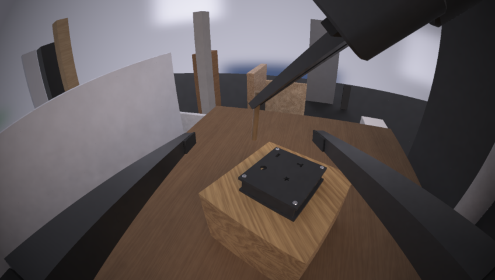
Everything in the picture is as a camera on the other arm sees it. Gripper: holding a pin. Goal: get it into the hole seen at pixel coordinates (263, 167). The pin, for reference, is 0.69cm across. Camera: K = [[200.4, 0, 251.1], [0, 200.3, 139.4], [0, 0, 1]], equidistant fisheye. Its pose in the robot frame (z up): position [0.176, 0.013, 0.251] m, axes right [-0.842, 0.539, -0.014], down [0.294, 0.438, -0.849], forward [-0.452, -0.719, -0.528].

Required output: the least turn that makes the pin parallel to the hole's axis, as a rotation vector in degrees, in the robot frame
[6, 1, 0]
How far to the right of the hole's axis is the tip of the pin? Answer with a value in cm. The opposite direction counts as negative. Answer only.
-1.21
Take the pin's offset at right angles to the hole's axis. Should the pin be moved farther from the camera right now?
No
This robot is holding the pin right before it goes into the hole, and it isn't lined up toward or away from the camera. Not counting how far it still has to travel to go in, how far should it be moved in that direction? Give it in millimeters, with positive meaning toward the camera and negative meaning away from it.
+9.0 mm
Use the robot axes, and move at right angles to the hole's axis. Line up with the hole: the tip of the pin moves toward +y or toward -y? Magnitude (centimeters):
+y, 1.43 cm
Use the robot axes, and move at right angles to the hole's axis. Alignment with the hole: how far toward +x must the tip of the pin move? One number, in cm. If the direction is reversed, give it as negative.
-0.49
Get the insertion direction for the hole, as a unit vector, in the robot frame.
[0.00, 0.00, -1.00]
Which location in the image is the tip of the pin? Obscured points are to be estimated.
(253, 139)
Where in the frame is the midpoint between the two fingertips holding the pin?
(255, 104)
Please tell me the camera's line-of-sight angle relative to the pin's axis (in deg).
54.1°
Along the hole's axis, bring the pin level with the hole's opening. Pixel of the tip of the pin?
(254, 163)
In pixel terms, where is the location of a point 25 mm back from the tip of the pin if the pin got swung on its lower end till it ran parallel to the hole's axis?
(253, 121)
